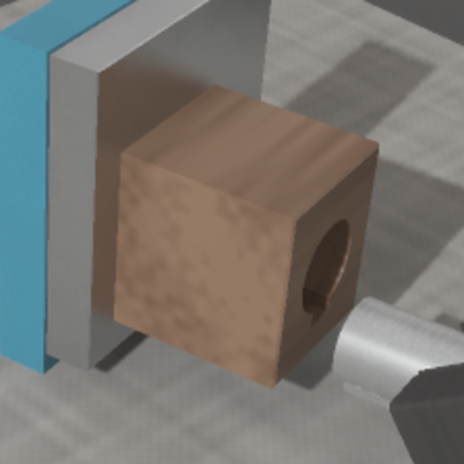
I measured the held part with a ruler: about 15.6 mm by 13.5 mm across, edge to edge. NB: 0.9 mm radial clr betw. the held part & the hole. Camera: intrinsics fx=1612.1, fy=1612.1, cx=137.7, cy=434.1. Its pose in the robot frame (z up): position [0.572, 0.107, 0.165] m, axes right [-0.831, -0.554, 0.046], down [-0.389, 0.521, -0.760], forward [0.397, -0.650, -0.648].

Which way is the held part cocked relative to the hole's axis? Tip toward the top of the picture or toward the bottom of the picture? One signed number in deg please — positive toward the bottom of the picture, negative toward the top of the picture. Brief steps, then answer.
Tip at (355, 338)
10 mm back along its center line: (413, 361)
If it were straight, that would be at (414, 362)
The difference has a component of 0.5 px toward the top of the picture
At about 6.72 px/mm, that's 0.5 / 6.72 = 0.1 mm
Its rear end leans asin(0.1 / 10) = 1° that way, so its tip points toward the bottom of the picture
Answer: +1
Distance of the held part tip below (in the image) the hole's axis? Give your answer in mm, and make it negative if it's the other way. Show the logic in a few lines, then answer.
Tip at (355, 338), hole at (327, 267)
Gap along the axis ≈ 8.1 mm
Pushed straight in, it lands at (308, 319)
Its miss has a component of 54.9 px toward the bottom of the picture
Scale that way ≈ 6.57 px/mm
Offset = 54.9 / 6.57 = 8.4 mm
Answer: +8.4
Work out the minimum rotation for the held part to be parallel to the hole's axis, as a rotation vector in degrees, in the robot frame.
[0, -2, 2]
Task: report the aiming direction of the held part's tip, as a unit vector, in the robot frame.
[1.00, -0.03, -0.03]
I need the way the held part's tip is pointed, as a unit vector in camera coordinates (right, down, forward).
[-0.82, -0.38, 0.43]
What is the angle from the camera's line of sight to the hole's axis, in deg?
70
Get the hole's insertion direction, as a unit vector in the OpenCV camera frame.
[-0.83, -0.39, 0.40]
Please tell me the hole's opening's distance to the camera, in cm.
24.9 cm
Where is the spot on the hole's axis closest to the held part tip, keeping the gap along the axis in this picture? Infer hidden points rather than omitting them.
(374, 285)
